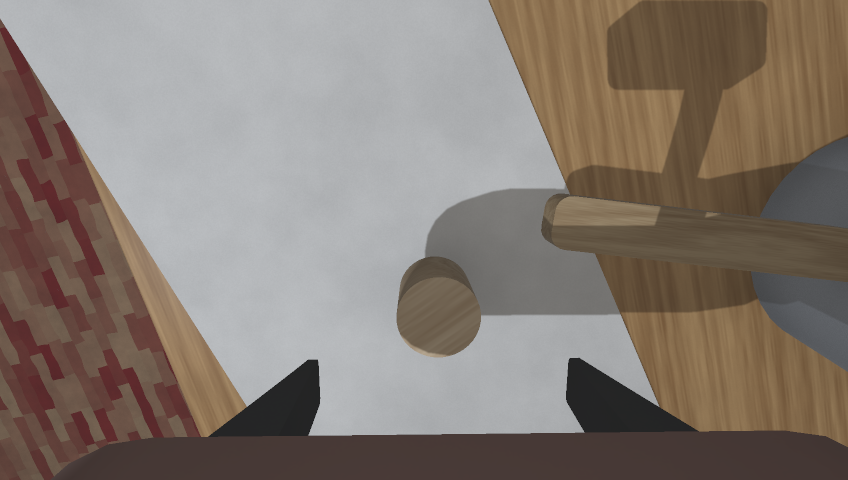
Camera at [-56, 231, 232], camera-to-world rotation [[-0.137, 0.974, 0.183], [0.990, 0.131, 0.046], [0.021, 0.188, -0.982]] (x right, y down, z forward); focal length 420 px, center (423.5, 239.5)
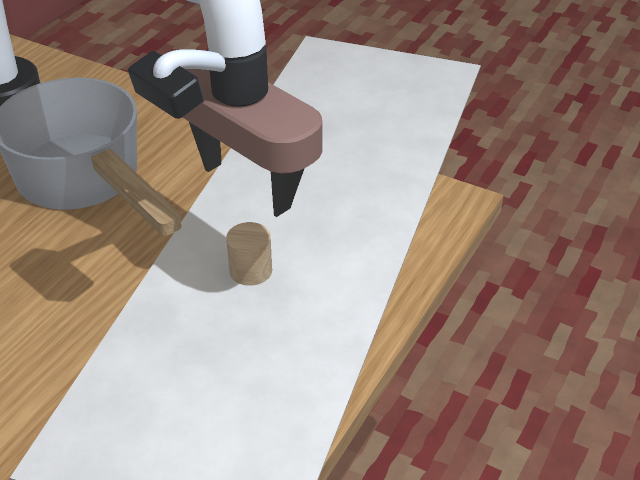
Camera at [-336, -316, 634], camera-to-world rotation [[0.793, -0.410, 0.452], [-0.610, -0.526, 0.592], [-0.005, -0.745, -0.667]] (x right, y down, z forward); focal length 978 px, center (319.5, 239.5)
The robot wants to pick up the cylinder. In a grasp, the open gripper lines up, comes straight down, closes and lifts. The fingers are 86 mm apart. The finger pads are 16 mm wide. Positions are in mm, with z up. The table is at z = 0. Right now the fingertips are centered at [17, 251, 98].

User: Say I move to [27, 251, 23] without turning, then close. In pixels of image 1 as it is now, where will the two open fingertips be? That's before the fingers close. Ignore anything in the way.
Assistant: [349, 324] and [512, 323]

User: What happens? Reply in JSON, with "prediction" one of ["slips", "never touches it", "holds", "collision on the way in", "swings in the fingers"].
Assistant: {"prediction": "holds"}

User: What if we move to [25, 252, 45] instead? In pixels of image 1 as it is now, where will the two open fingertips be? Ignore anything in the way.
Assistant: [343, 339] and [525, 338]

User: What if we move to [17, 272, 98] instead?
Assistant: [378, 387] and [623, 385]

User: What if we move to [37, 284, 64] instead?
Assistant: [407, 391] and [602, 389]

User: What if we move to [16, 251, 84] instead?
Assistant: [327, 358] and [555, 357]
